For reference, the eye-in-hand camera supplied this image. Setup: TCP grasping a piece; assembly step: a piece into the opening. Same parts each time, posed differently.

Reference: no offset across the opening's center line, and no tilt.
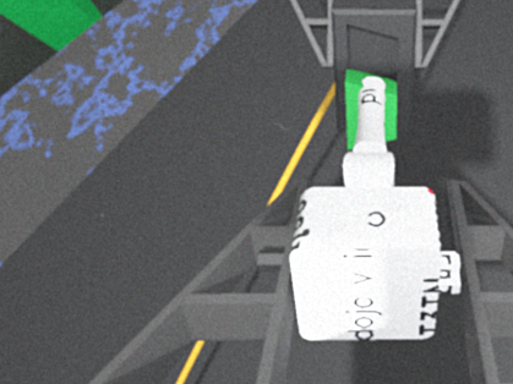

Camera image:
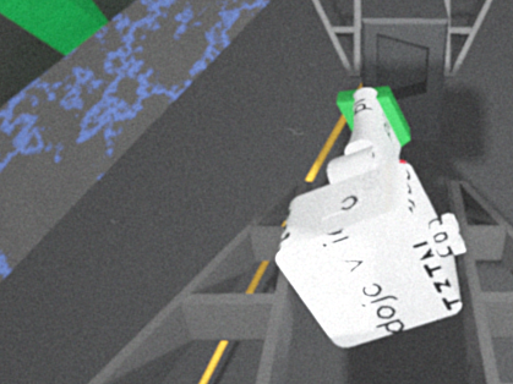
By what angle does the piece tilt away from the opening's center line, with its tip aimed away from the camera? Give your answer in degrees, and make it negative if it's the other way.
7.2
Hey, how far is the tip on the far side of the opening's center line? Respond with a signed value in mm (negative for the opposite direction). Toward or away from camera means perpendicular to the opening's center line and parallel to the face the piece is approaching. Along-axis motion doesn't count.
3.3
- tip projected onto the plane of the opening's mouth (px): (378, 80)
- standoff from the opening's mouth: 14.1 mm

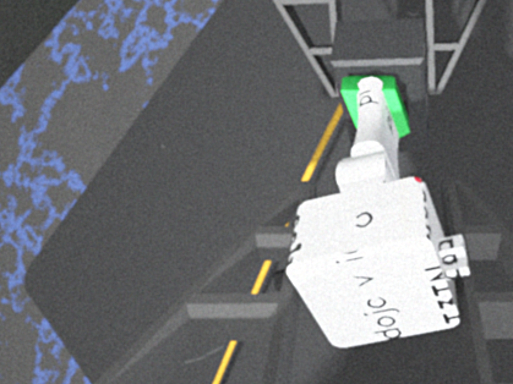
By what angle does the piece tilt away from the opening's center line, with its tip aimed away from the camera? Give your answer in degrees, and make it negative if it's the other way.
16.8
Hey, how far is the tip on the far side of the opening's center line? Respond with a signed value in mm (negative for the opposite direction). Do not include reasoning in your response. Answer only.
-6.3
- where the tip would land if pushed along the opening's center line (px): (379, 87)
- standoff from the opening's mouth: 3.3 mm

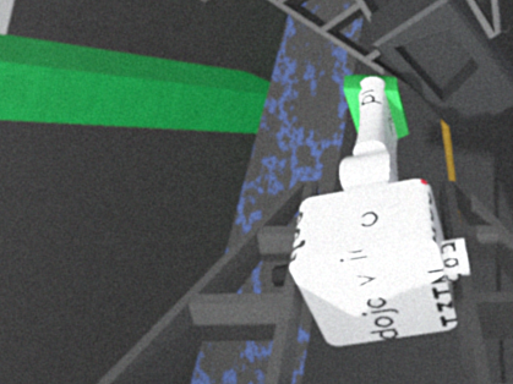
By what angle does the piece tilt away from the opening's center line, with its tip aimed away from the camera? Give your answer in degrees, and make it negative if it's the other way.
4.1
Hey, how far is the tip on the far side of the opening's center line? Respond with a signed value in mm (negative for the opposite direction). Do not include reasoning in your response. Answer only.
2.5
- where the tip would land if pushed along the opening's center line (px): (377, 80)
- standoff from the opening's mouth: 7.2 mm

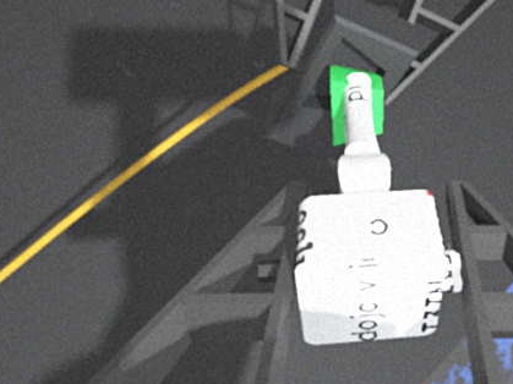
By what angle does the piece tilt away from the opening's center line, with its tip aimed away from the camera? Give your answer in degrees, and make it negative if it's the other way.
-0.4
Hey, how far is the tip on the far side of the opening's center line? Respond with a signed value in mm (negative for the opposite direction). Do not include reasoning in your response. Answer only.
2.5
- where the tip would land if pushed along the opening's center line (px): (355, 90)
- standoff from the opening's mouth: 0.2 mm

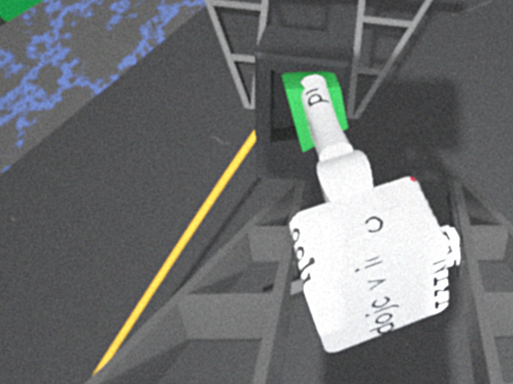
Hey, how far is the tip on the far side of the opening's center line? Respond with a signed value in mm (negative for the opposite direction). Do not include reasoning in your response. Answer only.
-8.1
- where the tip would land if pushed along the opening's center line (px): (312, 88)
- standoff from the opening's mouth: 2.2 mm

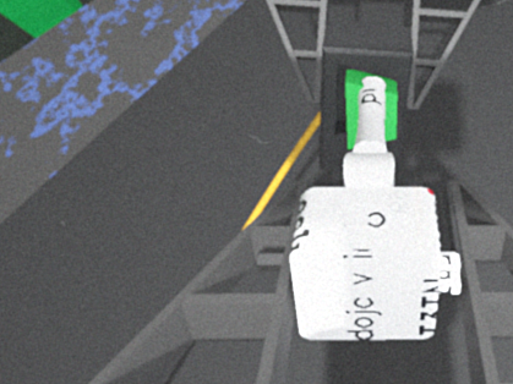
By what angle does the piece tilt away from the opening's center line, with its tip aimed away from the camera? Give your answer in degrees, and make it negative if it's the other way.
-0.1
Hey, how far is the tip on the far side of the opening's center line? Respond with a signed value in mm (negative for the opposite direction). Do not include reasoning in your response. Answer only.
-5.3
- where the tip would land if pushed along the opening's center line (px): (372, 86)
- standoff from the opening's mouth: 4.6 mm

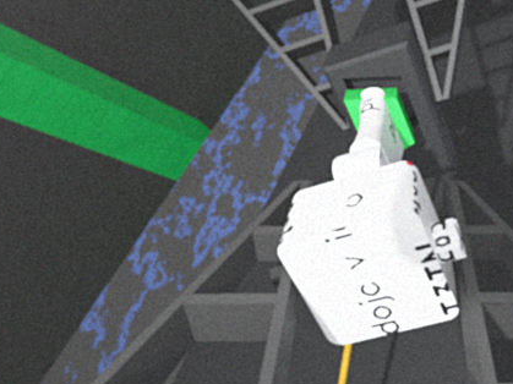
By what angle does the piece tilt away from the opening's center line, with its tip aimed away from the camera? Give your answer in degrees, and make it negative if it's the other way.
0.7
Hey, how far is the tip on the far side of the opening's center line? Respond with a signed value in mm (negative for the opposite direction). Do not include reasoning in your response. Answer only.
-0.4
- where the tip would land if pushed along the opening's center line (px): (384, 106)
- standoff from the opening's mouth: 2.0 mm
